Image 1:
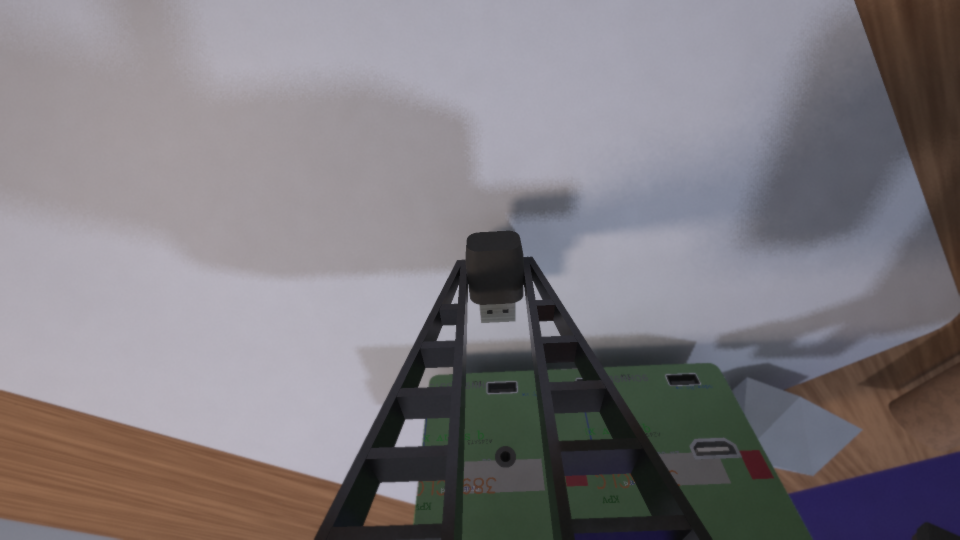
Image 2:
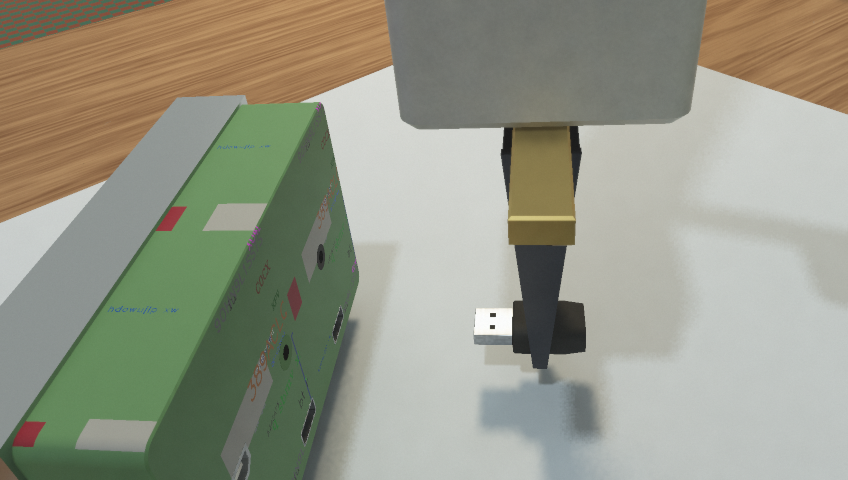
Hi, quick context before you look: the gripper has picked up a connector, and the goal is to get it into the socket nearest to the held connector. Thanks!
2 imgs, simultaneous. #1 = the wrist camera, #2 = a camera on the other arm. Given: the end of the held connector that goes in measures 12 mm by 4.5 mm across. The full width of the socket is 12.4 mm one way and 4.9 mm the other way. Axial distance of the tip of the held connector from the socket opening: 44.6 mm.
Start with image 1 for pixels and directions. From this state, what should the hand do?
It's lined up and straight, so push it straight in.
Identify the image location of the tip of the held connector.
(498, 317)
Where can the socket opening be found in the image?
(502, 387)
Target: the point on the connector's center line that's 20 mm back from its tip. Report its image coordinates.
(495, 275)
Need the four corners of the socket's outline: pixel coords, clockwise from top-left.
(487, 383), (516, 381), (517, 392), (487, 393)
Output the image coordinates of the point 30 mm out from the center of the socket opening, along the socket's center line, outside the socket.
(499, 343)
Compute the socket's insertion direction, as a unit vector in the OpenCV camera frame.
[0.05, 0.75, 0.66]
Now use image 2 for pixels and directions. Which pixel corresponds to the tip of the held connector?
(474, 326)
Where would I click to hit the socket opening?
(337, 324)
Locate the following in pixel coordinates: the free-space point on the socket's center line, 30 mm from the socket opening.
(429, 325)
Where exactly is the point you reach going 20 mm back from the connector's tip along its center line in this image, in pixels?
(538, 326)
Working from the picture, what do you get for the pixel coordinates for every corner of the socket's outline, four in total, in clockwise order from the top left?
(340, 305), (343, 316), (335, 343), (332, 333)
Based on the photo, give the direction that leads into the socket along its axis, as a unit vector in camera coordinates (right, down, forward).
[-0.99, 0.00, 0.15]
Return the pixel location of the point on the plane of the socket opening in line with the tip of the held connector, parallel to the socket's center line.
(337, 324)
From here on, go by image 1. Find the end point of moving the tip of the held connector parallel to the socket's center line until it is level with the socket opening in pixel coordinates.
(501, 387)
